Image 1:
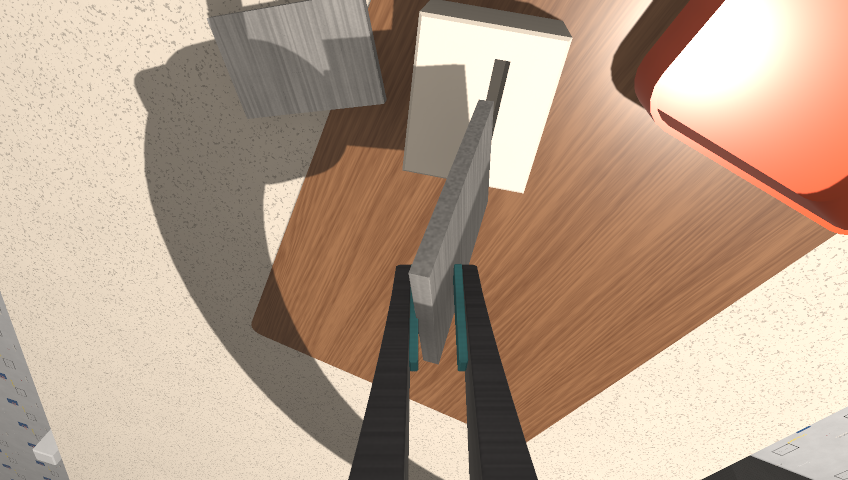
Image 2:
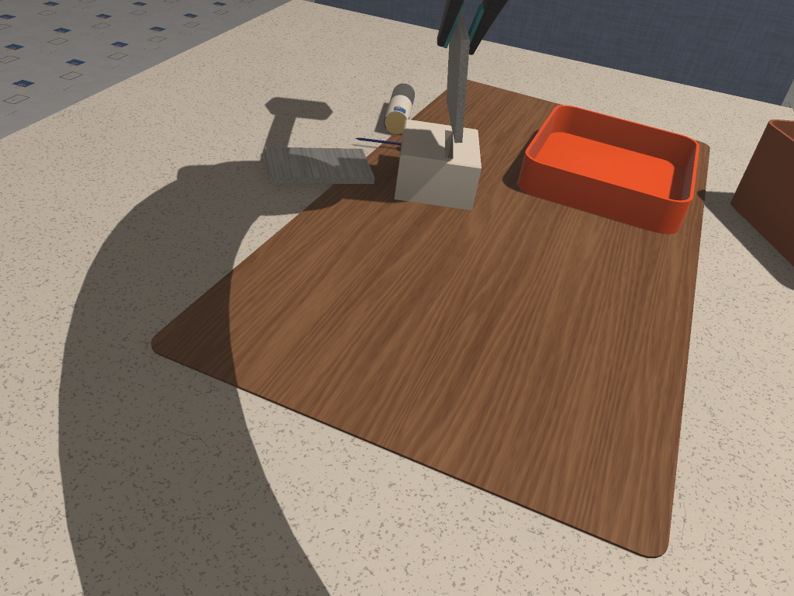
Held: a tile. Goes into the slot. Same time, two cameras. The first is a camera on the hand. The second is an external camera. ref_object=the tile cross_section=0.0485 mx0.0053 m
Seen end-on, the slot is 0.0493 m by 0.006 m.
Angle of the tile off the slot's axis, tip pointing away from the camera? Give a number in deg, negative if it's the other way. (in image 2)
+15
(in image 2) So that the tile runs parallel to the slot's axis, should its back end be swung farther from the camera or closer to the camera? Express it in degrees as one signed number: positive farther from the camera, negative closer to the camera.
+15
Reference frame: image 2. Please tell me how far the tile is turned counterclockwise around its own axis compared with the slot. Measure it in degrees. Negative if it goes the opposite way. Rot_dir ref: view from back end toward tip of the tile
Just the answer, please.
+8
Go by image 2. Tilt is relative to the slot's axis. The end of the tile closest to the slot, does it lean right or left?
It leans right.
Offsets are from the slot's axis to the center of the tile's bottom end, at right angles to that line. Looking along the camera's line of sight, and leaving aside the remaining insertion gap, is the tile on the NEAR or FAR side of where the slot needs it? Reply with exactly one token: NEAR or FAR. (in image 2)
NEAR
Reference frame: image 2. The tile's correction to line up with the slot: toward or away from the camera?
Away
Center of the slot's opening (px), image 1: (488, 121)
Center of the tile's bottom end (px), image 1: (483, 155)
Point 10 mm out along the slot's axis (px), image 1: (487, 131)
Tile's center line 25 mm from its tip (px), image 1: (468, 200)
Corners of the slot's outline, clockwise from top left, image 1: (495, 58), (510, 61), (483, 174), (470, 172)
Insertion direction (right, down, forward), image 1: [0.15, -0.59, 0.79]
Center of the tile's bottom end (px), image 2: (454, 121)
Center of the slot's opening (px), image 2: (449, 143)
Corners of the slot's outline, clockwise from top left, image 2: (445, 130), (452, 131), (453, 159), (444, 157)
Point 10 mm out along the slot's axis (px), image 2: (451, 131)
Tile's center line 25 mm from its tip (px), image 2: (455, 90)
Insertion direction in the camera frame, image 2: [-0.13, 0.80, 0.59]
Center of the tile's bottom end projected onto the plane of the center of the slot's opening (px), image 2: (449, 147)
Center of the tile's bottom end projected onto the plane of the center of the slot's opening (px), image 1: (485, 135)
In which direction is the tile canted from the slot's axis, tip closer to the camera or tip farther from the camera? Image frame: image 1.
Closer
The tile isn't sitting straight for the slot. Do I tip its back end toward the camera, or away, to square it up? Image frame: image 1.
Toward
